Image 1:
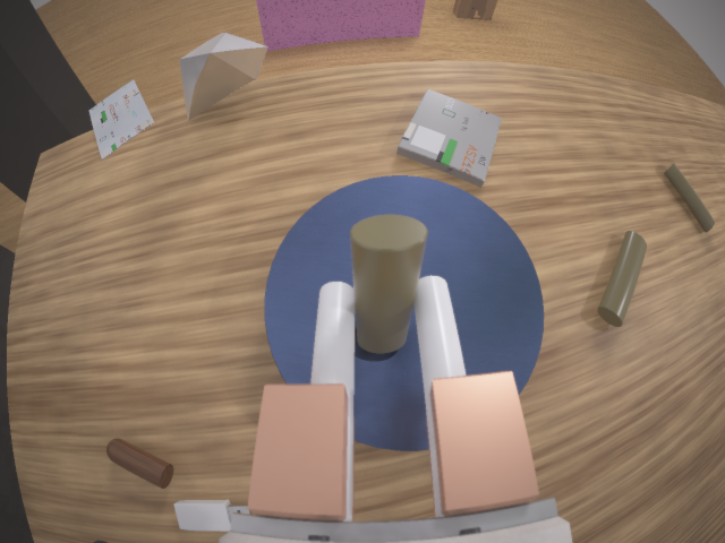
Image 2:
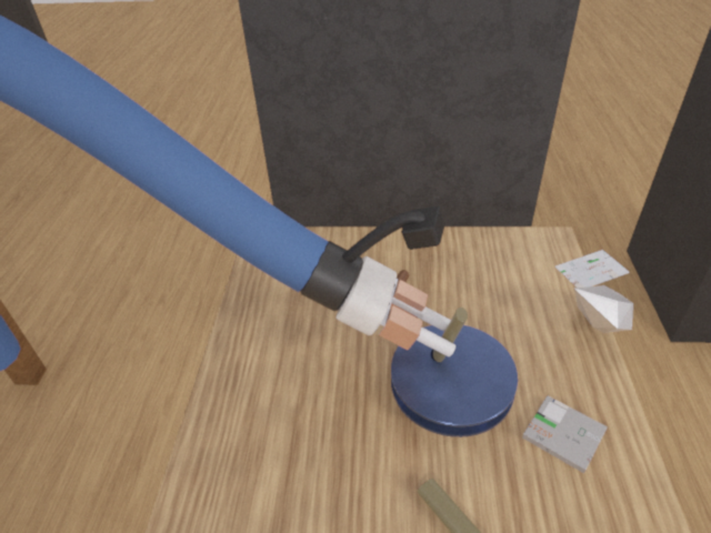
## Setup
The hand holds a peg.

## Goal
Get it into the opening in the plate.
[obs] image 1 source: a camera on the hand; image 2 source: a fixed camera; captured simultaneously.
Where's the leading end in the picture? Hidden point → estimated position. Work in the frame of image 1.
(381, 339)
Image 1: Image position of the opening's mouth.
(372, 342)
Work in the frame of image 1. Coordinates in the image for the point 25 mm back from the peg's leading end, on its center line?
(383, 313)
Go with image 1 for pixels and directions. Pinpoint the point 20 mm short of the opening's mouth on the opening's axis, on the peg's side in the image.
(375, 336)
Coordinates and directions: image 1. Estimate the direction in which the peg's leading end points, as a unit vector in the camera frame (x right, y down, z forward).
[0.02, 0.58, 0.81]
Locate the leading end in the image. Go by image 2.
(438, 354)
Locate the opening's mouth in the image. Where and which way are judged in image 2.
(438, 353)
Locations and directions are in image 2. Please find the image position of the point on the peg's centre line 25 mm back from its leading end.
(446, 341)
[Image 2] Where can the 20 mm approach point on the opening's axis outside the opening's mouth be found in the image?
(439, 342)
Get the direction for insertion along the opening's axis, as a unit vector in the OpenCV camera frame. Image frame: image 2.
[0.04, 0.75, 0.67]
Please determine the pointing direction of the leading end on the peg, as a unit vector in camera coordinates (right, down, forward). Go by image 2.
[-0.24, 0.71, 0.66]
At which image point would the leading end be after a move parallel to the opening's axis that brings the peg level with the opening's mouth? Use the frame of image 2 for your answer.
(438, 356)
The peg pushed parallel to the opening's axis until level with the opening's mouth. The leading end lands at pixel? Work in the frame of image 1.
(381, 340)
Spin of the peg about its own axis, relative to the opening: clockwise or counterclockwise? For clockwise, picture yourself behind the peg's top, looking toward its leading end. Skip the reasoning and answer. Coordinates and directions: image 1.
Counterclockwise
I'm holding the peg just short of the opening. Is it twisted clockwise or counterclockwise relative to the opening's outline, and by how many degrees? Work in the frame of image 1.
Counterclockwise, 10 degrees.
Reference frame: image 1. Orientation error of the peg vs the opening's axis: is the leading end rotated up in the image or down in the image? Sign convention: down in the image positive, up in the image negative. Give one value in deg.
16
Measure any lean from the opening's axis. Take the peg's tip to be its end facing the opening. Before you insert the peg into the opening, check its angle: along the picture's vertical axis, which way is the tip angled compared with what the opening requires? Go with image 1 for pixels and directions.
Down
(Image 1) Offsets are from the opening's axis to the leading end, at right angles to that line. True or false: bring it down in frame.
True
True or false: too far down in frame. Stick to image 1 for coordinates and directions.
False
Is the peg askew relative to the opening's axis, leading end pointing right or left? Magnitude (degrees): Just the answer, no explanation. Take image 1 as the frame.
Right, 3°
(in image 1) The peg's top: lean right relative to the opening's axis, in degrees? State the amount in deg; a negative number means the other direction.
-3
